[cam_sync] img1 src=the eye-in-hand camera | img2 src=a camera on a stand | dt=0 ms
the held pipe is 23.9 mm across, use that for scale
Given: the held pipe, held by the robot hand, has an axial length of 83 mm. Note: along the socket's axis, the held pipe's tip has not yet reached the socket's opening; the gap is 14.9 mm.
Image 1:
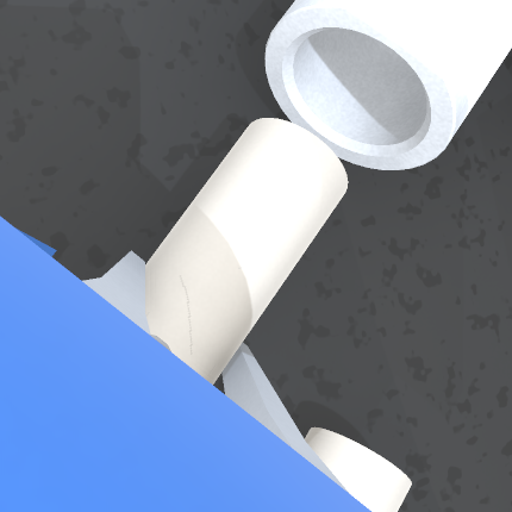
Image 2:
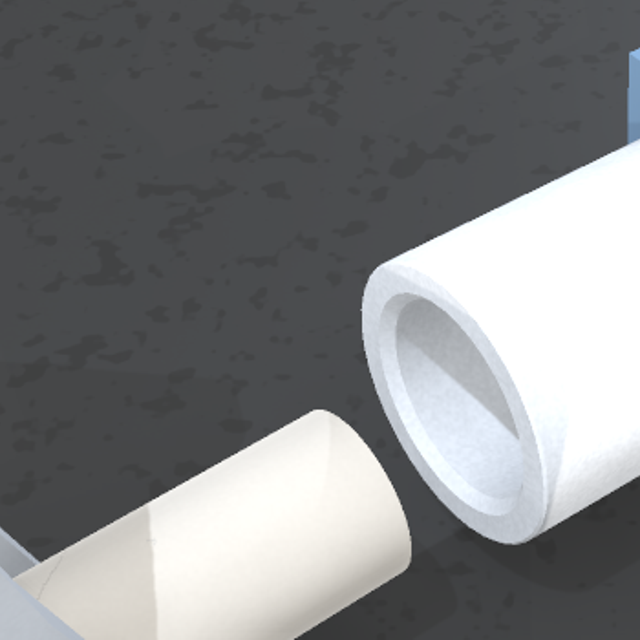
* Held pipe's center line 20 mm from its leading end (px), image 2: (225, 568)
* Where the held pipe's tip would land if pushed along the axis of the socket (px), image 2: (449, 440)
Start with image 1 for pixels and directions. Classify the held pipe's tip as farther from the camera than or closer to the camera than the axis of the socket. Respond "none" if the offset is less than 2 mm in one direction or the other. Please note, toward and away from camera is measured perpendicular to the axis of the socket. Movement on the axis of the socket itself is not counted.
Farther
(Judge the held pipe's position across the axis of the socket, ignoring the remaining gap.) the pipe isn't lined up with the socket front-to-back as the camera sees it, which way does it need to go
forward, toward the camera
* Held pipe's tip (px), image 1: (295, 161)
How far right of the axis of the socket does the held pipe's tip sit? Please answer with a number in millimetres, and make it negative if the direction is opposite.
-1.8
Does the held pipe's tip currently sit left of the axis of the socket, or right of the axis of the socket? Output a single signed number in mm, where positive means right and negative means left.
-1.8
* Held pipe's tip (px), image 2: (356, 491)
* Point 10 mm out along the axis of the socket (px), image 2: (386, 438)
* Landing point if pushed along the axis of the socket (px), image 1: (333, 109)
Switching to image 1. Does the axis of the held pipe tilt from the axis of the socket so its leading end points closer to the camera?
Yes
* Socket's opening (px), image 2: (449, 404)
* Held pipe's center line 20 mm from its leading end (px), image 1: (240, 237)
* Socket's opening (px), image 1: (352, 97)
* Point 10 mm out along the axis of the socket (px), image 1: (326, 133)
